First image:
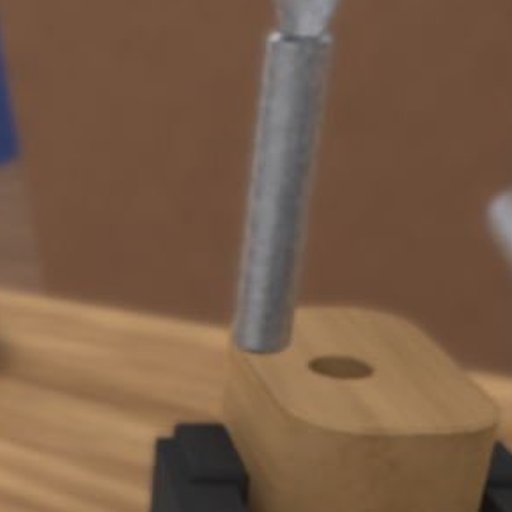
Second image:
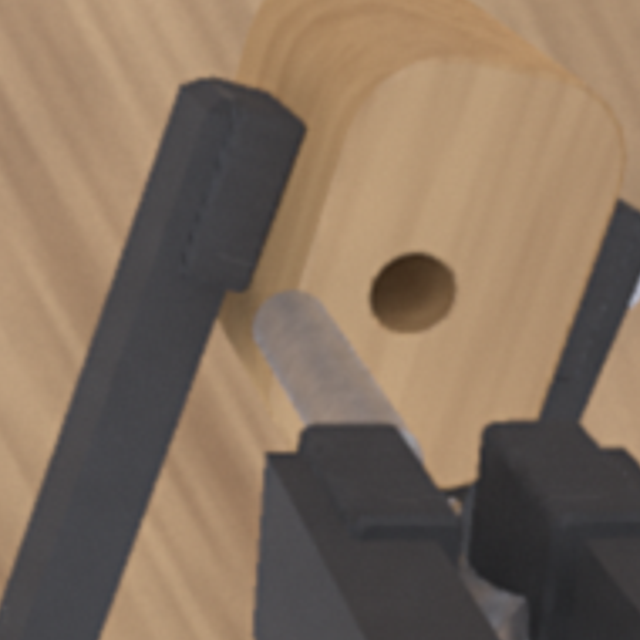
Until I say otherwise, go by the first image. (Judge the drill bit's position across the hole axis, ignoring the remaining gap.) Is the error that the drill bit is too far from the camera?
No
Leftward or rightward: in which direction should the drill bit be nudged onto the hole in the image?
Rightward
